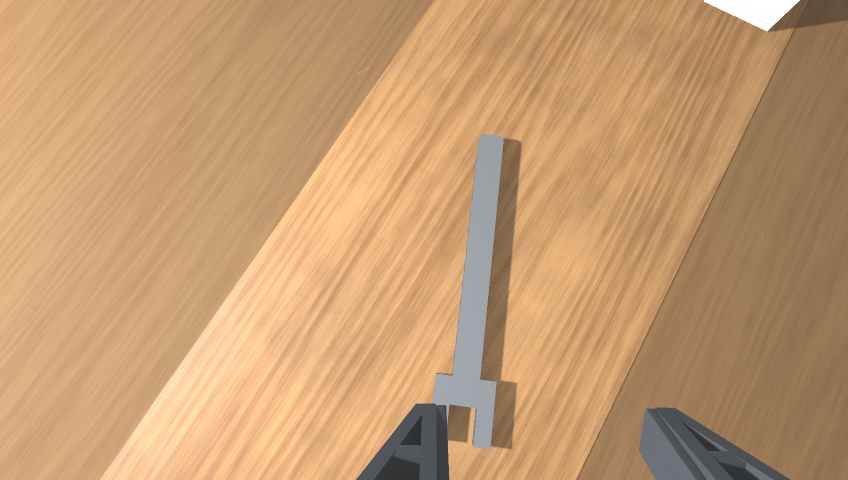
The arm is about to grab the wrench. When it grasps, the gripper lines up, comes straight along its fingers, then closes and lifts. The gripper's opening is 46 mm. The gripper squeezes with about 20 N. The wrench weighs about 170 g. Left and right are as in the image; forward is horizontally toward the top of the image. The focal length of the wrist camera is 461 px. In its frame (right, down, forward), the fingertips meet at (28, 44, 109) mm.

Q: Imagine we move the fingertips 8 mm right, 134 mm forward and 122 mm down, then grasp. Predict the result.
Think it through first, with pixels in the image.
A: Open fingertips: (449, 138) and (532, 138)
Their height above the table: 15 mm
Way in: clear.
Between the pads: nothing. They close 5 mm short of it.
Answer: The fingers miss it, and close on air.

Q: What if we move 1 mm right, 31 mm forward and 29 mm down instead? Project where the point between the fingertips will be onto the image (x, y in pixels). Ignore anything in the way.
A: (517, 307)

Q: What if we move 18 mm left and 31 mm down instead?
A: (458, 410)
